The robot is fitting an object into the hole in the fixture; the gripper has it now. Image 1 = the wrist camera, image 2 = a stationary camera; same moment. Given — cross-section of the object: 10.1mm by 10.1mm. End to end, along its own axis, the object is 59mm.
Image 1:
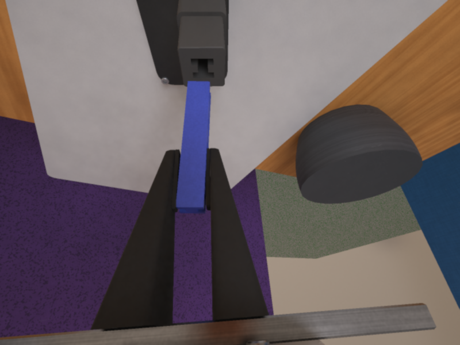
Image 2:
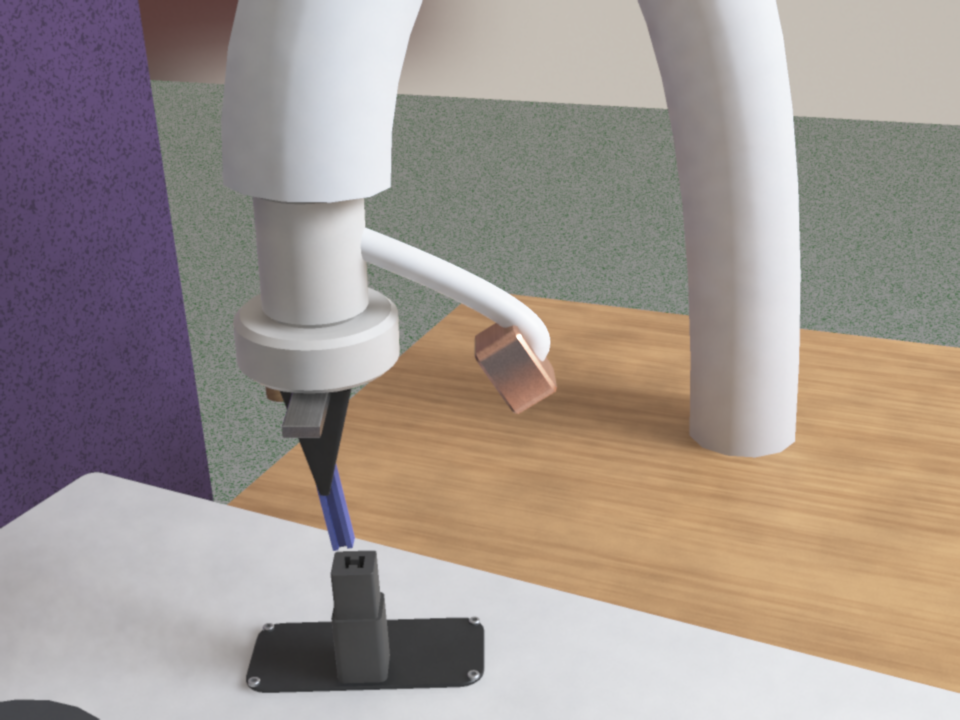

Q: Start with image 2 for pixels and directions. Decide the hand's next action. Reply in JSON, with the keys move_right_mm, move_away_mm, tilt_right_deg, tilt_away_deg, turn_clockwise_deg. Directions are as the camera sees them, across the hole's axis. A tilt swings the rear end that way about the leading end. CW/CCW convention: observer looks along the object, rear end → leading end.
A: {"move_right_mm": 3.9, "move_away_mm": -2.3, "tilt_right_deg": 7, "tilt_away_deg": -4, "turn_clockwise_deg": 0}
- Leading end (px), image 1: [199, 89]
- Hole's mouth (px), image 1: [202, 68]
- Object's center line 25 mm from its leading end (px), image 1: [196, 133]
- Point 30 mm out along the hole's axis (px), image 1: [202, 114]
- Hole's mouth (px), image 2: [353, 562]
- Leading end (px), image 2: [344, 544]
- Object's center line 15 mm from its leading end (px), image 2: [337, 518]
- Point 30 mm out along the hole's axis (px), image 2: [348, 510]
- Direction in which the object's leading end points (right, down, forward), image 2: [0.18, 0.92, 0.36]
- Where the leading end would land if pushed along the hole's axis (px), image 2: [345, 560]
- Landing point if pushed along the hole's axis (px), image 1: [200, 76]
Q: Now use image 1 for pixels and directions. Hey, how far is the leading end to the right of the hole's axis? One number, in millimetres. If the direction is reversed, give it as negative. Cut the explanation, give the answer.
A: -1.3
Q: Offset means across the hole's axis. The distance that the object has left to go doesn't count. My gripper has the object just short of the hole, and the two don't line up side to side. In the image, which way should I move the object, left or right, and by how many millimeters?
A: Right, 1.3 mm
